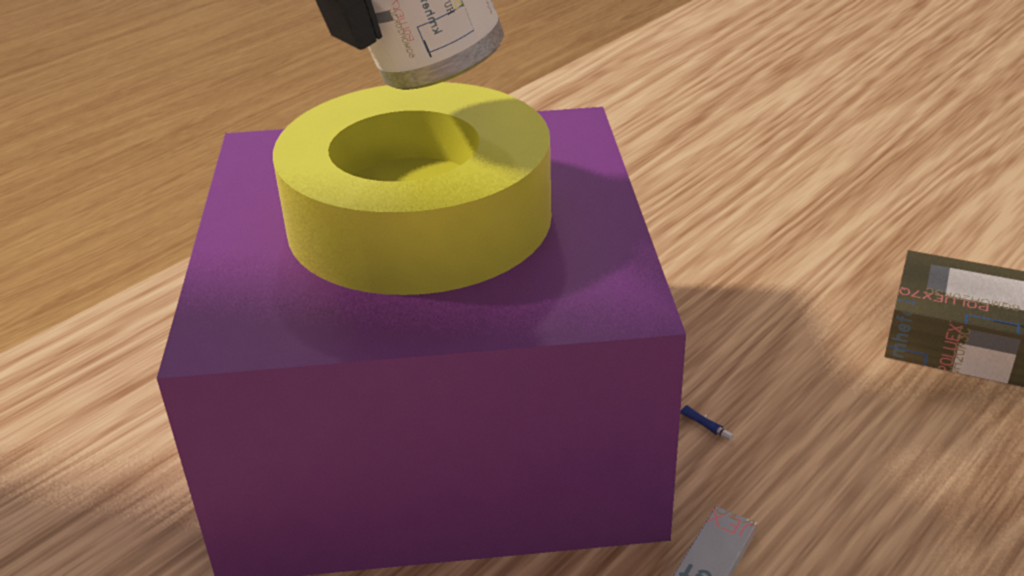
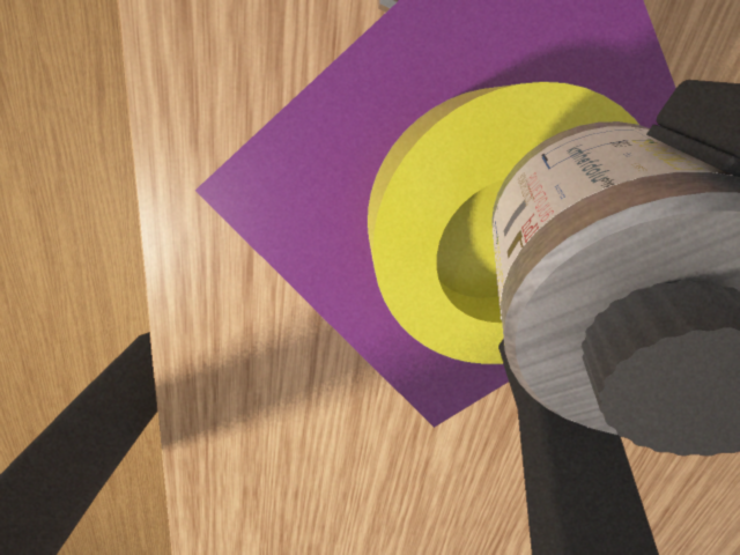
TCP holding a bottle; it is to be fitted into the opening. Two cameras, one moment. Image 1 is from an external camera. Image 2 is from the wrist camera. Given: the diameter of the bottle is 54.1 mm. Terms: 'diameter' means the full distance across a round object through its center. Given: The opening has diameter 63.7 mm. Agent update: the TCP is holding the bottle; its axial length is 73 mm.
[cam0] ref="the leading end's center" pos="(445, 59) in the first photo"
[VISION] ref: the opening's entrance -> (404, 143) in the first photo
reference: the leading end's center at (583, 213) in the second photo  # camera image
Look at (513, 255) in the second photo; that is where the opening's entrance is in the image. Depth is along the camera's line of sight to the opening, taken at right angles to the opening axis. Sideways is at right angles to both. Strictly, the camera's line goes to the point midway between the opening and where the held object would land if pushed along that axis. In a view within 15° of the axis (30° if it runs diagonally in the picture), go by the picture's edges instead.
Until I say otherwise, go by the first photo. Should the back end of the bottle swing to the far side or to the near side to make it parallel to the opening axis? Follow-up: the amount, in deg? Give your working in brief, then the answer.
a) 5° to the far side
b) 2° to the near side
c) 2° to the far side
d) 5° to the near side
If it were straight, the bottle would be seen about 67° from end-on
It's seen about 72° from end-on
Its back end leans 72 - 67 = 5° to the far side, so its leading end points to the near side
Answer: d
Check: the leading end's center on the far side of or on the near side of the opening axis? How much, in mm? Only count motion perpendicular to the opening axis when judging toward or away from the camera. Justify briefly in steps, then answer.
The first photo: leading end at (445, 59), opening at (404, 143)
The second photo: leading end at (583, 213), opening at (513, 255)
Let g be the gap along the axis, d the offset away from the first photo's camera, and s the offset to the right in the first photo
s ≈ 20.2 mm
In the first photo it looks 33.1 mm out along the axis: 0.89 g + 0.46 d - 0.01 s = 33.1
In the second photo it looks 5.9 mm out along the axis: 0.53 g - 0.83 d + 0.17 s = 5.9
Solving: g = 29.3 mm, d = 15.7 mm
Answer: 15.7 mm to the far side
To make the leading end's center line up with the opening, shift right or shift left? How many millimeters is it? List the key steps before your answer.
Leading end at (445, 59), opening at (404, 143)
Gap along the axis ≈ 29.4 mm
Pushed straight in, it lands at (449, 123)
Its miss has a component of 47.4 px right
Scale that way ≈ 2.35 px/mm
Offset = 47.4 / 2.35 = 20.2 mm
Answer: 20.2 mm left
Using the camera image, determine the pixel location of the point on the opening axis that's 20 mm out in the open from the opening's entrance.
(399, 100)
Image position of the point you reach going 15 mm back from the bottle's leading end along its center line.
(431, 27)
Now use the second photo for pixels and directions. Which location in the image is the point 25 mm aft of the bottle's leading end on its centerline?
(607, 251)
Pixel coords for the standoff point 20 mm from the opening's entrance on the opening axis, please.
(536, 275)
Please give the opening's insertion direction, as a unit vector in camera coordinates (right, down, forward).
[-0.06, -0.41, 0.91]
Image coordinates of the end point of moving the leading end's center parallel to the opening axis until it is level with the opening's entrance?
(538, 193)
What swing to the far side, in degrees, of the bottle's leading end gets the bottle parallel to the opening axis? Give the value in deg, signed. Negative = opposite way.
-10
